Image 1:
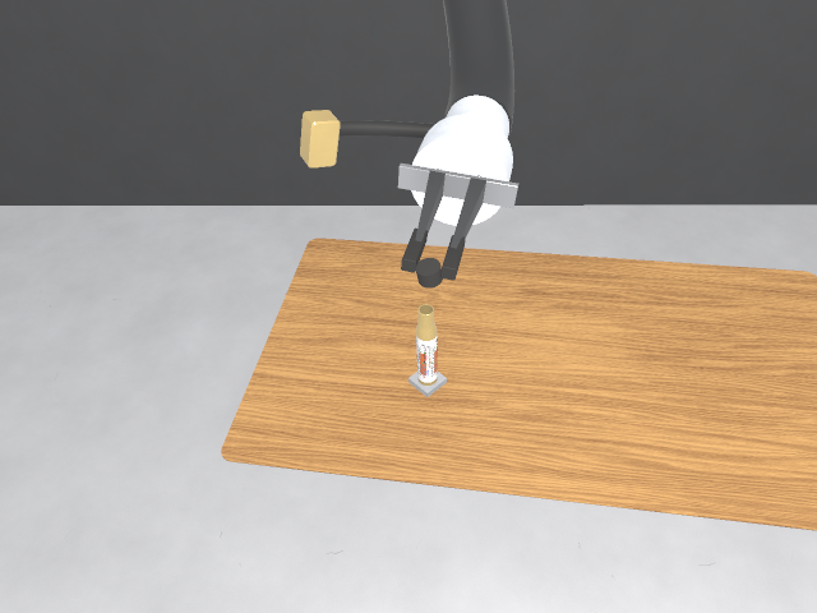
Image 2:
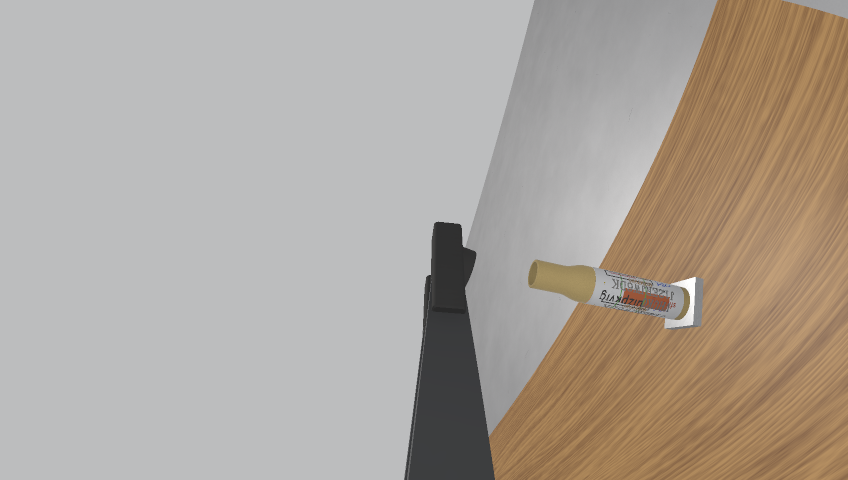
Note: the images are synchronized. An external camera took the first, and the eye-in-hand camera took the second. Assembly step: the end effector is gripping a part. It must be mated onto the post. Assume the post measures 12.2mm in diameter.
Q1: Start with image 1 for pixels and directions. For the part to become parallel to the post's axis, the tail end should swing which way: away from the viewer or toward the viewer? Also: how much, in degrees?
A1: Away, 4.1°

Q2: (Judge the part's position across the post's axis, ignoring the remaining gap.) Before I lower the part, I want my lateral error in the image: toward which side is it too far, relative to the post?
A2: The right.

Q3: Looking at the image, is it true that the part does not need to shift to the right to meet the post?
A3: Yes

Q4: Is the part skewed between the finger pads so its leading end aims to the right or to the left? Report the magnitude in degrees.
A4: Right, 11.4°

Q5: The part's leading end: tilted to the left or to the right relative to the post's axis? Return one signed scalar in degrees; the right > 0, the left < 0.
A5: +7.4

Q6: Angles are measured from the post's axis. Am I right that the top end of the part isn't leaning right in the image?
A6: Yes

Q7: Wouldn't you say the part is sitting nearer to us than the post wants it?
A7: No

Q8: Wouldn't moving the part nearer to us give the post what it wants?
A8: Yes

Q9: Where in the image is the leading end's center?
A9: [430, 279]

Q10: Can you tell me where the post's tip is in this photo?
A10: [426, 309]

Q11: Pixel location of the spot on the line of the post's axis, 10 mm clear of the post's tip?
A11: [425, 299]

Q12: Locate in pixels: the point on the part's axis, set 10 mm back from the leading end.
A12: [428, 269]

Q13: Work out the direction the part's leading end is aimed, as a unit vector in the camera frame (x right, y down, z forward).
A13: [0.16, 0.66, 0.73]

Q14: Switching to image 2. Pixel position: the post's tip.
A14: [532, 273]

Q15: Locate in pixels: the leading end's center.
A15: [468, 272]

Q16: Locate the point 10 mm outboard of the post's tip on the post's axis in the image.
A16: [510, 268]

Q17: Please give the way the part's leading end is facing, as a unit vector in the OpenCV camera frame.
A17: [0.94, 0.35, 0.04]

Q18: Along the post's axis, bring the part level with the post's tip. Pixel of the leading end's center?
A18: [531, 285]

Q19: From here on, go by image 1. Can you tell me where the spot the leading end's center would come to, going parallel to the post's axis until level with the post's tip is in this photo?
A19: [431, 306]
